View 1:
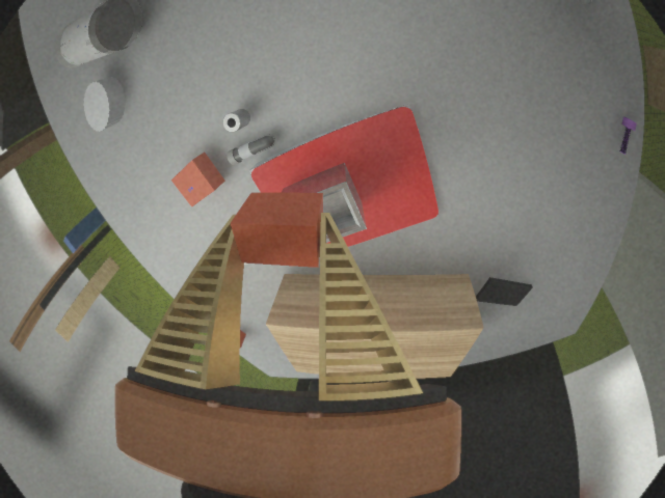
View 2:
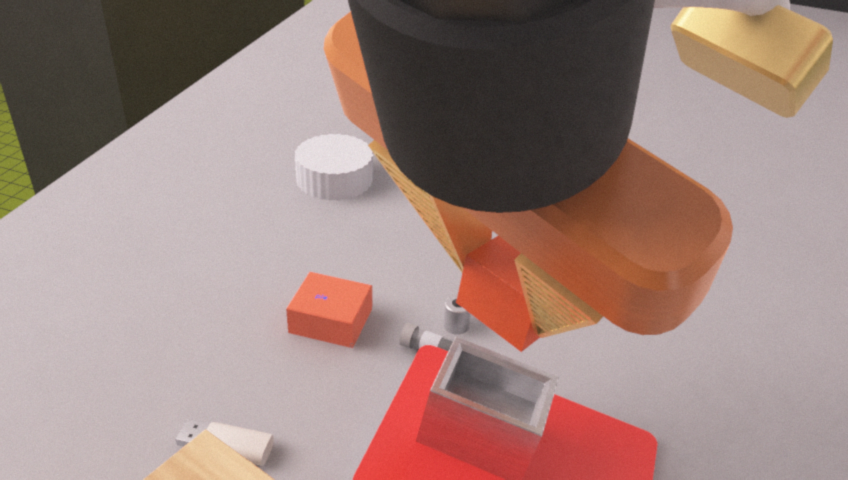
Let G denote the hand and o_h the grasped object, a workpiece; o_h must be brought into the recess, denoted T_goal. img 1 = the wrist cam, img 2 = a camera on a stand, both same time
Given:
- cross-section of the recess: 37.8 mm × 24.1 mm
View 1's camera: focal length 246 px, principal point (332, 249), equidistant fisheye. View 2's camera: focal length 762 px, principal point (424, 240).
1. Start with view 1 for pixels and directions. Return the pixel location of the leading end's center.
(287, 211)

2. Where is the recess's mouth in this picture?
(319, 220)

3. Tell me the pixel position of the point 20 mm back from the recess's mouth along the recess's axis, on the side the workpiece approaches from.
(317, 239)

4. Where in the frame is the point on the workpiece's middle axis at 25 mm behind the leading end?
(276, 242)

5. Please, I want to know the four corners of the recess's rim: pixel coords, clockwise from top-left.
(282, 215), (341, 192), (356, 225), (301, 245)

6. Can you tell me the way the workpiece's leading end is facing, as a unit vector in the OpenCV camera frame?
[0.06, -0.64, 0.77]

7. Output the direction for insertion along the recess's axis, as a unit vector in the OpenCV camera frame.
[0.02, -0.61, 0.79]

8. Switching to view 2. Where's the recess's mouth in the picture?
(496, 383)

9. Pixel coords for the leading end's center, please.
(504, 315)

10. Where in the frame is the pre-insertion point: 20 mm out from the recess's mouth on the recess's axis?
(508, 351)

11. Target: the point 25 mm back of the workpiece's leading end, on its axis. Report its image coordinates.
(516, 271)

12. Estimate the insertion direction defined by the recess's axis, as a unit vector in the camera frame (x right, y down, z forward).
[-0.18, 0.76, 0.63]

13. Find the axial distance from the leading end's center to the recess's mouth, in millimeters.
18.5 mm

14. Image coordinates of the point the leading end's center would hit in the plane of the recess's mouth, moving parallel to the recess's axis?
(494, 344)

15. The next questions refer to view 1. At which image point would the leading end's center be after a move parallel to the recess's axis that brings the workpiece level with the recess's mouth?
(293, 196)

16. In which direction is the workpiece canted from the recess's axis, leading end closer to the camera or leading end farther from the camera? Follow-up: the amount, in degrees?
closer, 3°

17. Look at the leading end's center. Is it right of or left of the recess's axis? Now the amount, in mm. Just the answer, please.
left, 18.1 mm

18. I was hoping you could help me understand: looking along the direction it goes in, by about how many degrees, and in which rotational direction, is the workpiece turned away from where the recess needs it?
24° clockwise

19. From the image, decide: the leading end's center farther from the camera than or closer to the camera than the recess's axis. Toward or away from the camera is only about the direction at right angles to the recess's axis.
closer
